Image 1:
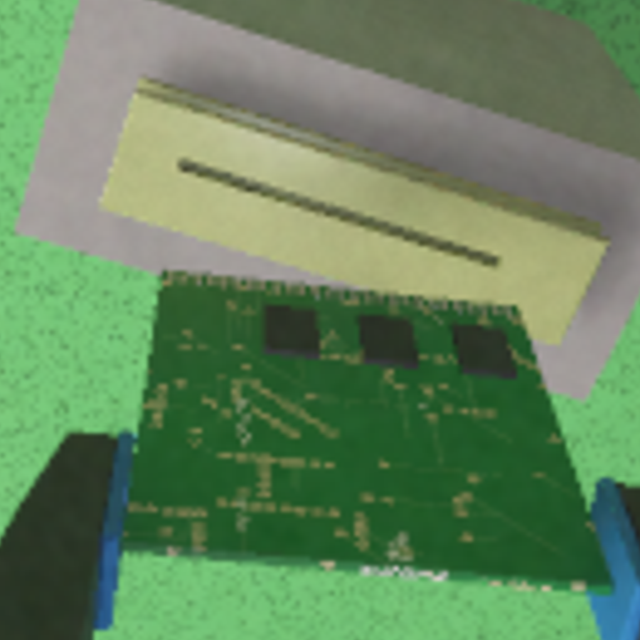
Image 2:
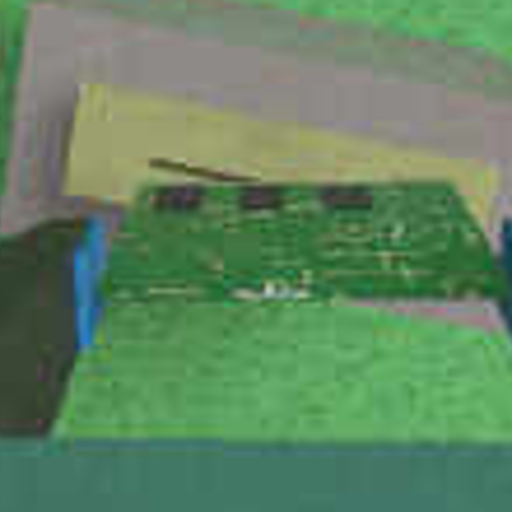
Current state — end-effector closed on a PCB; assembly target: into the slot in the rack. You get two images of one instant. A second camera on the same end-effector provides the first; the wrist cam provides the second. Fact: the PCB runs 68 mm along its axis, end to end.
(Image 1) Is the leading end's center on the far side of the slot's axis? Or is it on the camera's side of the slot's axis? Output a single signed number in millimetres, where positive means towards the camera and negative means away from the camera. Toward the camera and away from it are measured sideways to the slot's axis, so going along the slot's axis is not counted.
-5.0
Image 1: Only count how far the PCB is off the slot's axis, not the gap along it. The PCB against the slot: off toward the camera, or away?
away
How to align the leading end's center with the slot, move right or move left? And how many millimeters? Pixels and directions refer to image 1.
1.7 mm right
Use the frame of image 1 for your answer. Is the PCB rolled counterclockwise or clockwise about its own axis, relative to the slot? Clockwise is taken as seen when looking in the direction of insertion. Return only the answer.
Counterclockwise
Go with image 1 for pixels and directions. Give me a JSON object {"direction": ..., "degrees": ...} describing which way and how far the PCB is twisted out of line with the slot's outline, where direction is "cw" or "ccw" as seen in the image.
{"direction": "ccw", "degrees": 12}
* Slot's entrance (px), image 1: [343, 214]
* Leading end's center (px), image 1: [341, 292]
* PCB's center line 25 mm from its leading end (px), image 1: [349, 374]
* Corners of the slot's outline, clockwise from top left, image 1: [182, 158], [501, 257], [496, 268], [178, 170]
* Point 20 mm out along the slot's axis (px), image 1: [349, 268]
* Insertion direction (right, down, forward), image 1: [-0.02, -0.46, 0.89]
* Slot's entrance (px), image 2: [292, 192]
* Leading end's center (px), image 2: [295, 184]
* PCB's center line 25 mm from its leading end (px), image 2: [297, 217]
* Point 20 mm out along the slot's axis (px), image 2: [293, 216]
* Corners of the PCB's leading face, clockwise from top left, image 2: [146, 180], [448, 179], [447, 188], [146, 189]
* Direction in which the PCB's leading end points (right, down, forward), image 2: [0.06, -0.38, 0.92]
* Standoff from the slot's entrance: 17.7 mm
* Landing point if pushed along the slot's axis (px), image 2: [294, 165]
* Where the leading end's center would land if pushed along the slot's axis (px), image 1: [336, 243]
